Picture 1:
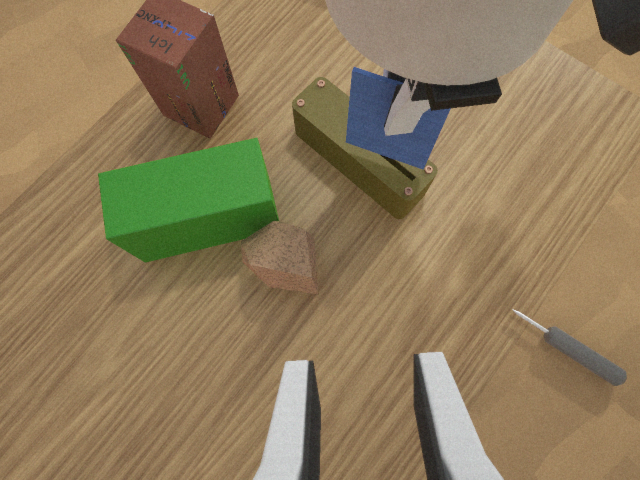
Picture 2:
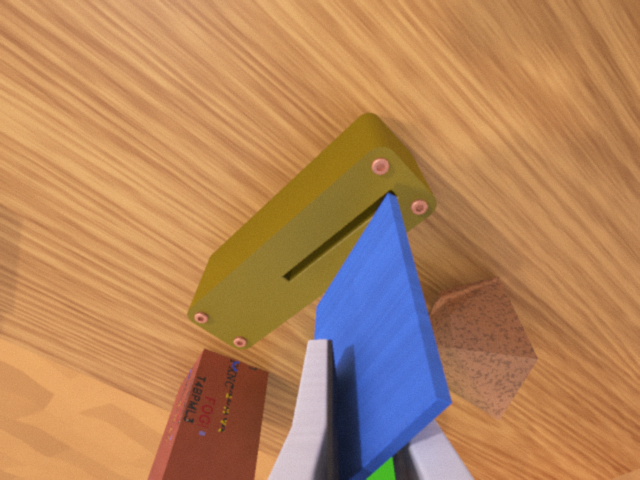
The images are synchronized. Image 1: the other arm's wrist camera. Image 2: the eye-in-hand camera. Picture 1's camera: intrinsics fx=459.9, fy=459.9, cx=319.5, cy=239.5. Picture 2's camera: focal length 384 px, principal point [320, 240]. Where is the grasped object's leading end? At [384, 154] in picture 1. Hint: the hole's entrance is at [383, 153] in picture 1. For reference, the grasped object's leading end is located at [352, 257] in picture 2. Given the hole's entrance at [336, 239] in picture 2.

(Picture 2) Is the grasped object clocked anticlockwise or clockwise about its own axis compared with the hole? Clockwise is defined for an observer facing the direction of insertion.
anticlockwise

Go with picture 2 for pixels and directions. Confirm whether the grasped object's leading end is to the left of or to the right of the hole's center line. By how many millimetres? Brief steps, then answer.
Leading end at [352, 257], hole at [336, 239]
Gap along the axis ≈ 9.1 mm
Pushed straight in, it lands at [350, 240]
Its miss has a component of 14.2 px to the right
Scale that way ≈ 3.0 px/mm
Offset = 14.2 / 3.0 = 4.7 mm
Answer: right, 4.7 mm

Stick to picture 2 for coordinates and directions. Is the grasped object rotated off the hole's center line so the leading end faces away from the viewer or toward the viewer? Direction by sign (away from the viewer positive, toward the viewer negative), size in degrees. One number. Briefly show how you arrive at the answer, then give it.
If it were straight, the grasped object would be seen about 37° from end-on
It's seen about 36° from end-on
Its tail end leans 37 - 36 = 1° toward the viewer, so its leading end points away from the viewer
Answer: 1

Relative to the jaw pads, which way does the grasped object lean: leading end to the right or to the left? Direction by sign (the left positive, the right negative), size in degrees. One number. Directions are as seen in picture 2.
-1

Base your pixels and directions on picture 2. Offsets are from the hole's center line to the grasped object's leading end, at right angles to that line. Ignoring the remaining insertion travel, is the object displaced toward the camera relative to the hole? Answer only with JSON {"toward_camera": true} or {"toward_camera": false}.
{"toward_camera": false}

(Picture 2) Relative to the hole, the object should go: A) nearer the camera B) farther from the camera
A

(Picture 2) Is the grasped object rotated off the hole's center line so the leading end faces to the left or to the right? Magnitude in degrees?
right, 2°

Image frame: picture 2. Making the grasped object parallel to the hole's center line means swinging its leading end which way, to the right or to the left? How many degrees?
left, 2°

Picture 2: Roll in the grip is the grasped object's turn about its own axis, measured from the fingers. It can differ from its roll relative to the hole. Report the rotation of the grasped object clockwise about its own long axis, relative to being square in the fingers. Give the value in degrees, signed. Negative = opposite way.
31

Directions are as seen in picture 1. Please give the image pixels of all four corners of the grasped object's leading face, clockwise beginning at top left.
[347, 138], [424, 165], [423, 169], [345, 142]

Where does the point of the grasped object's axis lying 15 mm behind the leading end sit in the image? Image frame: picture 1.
[388, 141]

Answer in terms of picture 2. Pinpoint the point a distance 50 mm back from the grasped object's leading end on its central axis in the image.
[359, 399]

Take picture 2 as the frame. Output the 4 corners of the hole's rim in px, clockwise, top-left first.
[282, 276], [391, 189], [397, 196], [289, 282]

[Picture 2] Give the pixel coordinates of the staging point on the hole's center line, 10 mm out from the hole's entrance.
[337, 257]

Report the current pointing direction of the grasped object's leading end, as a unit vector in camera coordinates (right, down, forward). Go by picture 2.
[0.04, -0.55, 0.83]

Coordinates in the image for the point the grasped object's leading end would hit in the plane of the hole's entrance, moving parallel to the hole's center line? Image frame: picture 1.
[382, 160]

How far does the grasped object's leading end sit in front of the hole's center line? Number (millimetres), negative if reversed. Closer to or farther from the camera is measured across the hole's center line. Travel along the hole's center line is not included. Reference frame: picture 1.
4.7

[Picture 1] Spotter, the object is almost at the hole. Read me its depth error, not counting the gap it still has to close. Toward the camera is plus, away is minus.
+4.7 mm
